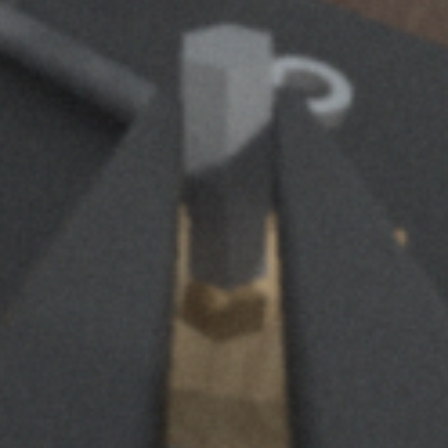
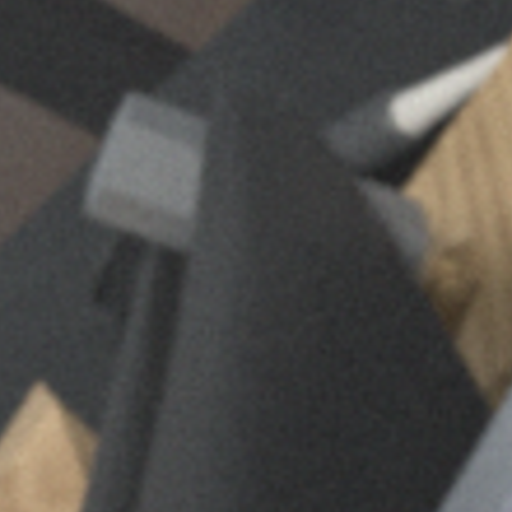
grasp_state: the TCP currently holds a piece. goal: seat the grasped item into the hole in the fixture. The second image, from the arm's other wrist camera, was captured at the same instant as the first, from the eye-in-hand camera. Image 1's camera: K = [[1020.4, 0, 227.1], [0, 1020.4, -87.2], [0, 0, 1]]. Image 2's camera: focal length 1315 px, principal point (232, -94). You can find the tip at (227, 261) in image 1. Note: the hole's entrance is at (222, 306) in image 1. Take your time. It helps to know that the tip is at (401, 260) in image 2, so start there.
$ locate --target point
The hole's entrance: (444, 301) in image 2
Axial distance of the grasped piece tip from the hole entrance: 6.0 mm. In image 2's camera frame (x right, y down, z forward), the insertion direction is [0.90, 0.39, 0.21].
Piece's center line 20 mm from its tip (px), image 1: (227, 169)
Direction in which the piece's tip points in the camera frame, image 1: [0.00, 0.95, 0.32]
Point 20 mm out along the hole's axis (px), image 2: (318, 252)
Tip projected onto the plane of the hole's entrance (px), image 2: (438, 275)
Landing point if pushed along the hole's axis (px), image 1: (225, 285)
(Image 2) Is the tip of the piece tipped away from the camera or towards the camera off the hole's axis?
Towards
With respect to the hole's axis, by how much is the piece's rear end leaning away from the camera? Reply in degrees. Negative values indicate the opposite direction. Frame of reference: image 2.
5.0
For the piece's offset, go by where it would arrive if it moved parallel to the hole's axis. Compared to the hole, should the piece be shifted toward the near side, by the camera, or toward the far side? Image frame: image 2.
Toward the near side, 4.4 mm.
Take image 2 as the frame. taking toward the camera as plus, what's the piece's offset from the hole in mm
-4.4 mm
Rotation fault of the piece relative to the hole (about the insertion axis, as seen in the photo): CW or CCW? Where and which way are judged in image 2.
CCW
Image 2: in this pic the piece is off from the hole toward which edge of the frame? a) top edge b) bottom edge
a
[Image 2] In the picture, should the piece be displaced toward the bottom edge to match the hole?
Yes
